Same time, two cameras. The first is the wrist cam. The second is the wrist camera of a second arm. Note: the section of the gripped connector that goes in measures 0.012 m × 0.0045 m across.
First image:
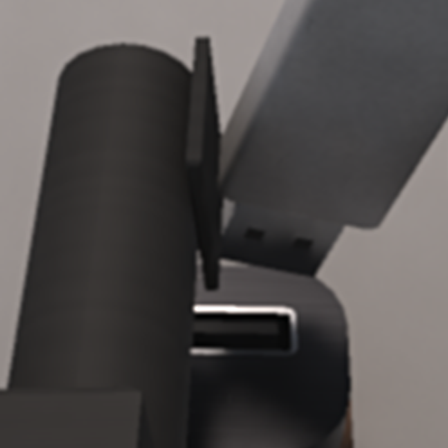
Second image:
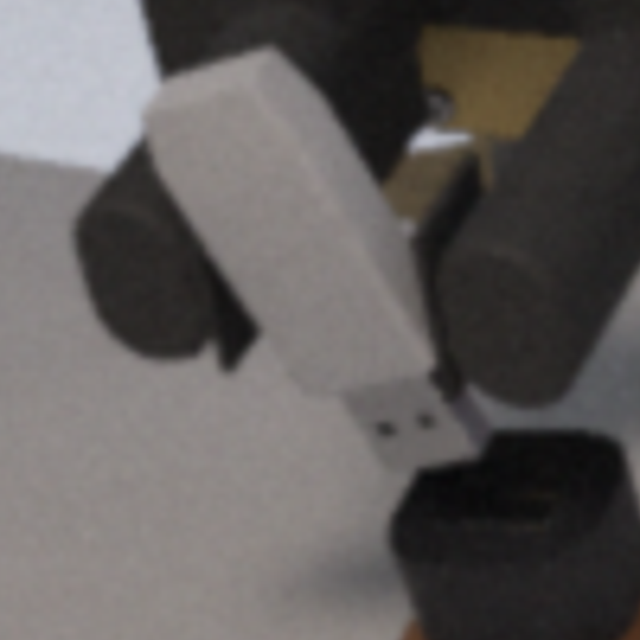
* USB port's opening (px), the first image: [236, 330]
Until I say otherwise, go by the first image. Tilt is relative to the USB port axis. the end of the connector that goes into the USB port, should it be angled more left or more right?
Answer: right
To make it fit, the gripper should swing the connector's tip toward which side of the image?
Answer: Right
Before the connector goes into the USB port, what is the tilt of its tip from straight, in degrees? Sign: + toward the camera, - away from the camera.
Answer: +2°
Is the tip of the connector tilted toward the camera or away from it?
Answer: toward
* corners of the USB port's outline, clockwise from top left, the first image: [180, 310], [291, 312], [292, 351], [178, 349]
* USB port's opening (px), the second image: [498, 512]
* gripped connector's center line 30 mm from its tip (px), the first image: [360, 71]
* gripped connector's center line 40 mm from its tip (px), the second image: [240, 137]
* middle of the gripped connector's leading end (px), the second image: [441, 453]
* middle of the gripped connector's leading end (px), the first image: [262, 251]
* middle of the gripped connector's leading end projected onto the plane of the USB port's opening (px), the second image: [469, 532]
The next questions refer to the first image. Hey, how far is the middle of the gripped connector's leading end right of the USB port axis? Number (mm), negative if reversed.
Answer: +1.9
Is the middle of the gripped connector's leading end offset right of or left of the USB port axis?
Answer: right
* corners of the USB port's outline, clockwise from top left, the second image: [454, 497], [559, 498], [543, 528], [437, 526]
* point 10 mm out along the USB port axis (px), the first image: [241, 280]
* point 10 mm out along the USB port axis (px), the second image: [473, 438]
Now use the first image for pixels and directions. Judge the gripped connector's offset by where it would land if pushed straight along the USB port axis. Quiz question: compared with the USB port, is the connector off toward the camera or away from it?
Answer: Away from it
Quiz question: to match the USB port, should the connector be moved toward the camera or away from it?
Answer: Toward it
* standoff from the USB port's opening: 10.6 mm
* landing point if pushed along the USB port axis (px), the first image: [255, 305]
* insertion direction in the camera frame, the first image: [-0.10, 0.69, 0.72]
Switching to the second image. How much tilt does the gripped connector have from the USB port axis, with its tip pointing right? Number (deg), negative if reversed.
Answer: +12
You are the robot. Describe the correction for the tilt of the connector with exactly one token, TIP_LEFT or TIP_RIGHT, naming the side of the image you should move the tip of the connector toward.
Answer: TIP_LEFT
